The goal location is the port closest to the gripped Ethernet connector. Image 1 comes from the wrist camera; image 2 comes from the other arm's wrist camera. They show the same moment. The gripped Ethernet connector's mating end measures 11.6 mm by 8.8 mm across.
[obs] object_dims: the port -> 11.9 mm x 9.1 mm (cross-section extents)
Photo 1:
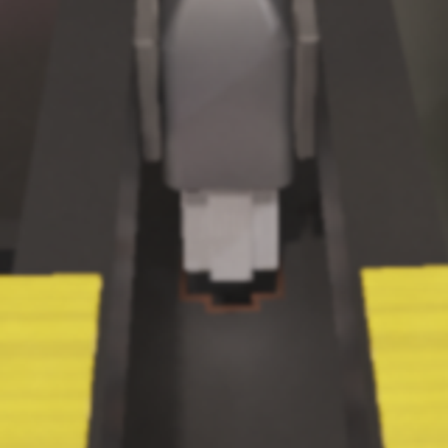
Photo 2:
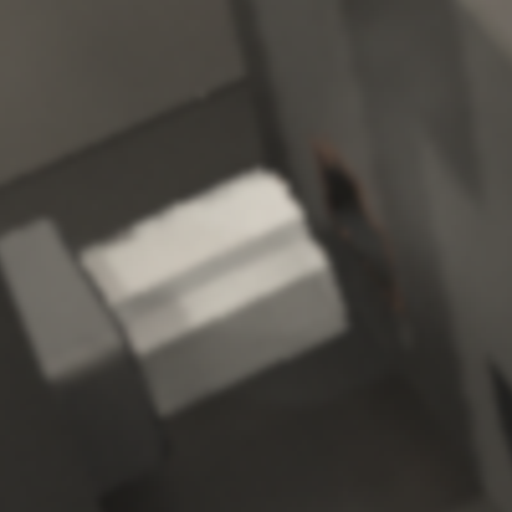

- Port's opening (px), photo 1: (231, 277)
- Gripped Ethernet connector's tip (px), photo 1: (230, 254)
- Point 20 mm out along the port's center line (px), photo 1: (228, 157)
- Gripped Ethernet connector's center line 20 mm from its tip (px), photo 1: (227, 125)
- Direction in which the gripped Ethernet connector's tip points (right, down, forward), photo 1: [0.02, 0.86, 0.51]
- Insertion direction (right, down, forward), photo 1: [0.02, 0.83, 0.56]
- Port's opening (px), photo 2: (357, 224)
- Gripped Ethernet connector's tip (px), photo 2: (306, 246)
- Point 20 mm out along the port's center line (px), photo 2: (98, 333)
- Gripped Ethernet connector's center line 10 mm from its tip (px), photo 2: (178, 306)
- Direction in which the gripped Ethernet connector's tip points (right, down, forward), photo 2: [0.83, -0.43, 0.35]
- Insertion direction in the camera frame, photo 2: [0.83, -0.39, 0.39]
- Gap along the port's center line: 4 mm
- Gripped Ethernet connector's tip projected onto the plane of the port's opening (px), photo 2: (357, 225)
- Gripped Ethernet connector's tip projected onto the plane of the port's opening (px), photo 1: (231, 277)
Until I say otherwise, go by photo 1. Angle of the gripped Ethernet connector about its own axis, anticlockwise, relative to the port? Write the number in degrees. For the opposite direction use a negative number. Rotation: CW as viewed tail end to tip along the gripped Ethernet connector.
0.0
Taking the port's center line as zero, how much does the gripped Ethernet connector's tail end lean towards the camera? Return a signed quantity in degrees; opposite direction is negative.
-3.3
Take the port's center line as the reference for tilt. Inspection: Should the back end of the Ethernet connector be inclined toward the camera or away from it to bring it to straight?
The back end should be inclined 3.3° toward the camera.
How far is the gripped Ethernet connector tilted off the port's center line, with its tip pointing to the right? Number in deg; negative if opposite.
-0.1
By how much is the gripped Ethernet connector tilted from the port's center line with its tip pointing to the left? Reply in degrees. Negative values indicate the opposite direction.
0.1
